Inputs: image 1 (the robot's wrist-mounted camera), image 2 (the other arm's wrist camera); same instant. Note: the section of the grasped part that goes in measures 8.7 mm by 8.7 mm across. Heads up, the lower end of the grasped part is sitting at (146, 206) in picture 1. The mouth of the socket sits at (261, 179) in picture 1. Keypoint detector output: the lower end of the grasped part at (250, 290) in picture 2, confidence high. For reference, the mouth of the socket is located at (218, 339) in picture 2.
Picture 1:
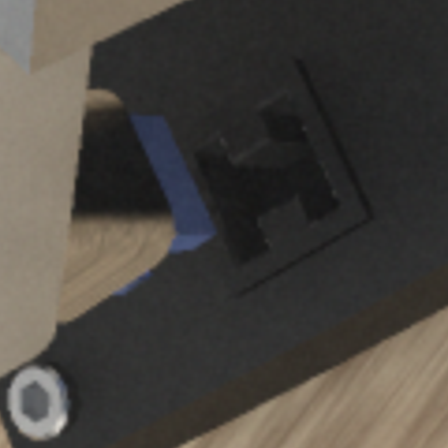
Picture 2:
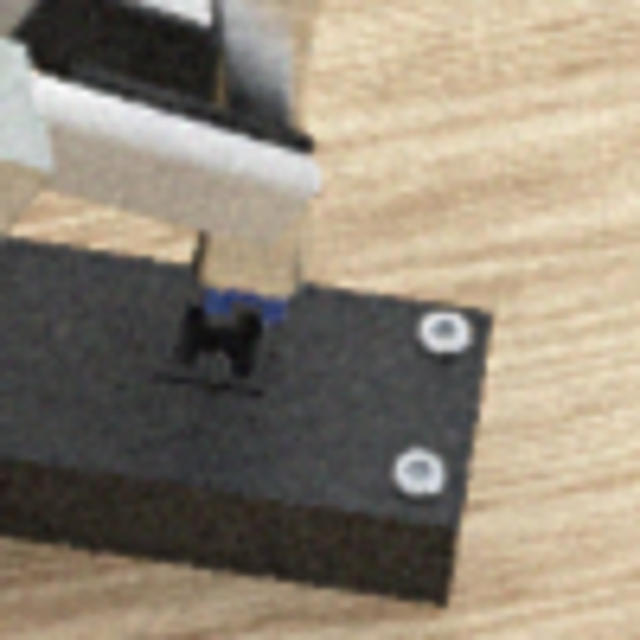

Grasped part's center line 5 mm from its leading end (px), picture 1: (100, 207)
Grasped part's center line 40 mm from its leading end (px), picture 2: (264, 47)
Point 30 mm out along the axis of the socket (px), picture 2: (218, 171)
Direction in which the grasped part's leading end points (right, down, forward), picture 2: [-0.11, 0.60, 0.79]
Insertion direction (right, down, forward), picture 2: [-0.09, 0.60, 0.79]
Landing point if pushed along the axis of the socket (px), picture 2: (249, 342)
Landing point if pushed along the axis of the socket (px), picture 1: (225, 207)
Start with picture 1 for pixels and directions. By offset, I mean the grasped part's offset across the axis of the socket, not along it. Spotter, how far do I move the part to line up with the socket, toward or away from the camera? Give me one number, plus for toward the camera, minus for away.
+3.0 mm
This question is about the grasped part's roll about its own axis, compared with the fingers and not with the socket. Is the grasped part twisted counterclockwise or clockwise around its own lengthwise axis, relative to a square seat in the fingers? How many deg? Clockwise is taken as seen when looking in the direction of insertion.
Clockwise, 22°
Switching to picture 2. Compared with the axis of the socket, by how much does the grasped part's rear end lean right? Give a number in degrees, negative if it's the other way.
1
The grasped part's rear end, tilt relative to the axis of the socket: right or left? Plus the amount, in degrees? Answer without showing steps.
Right, 1°
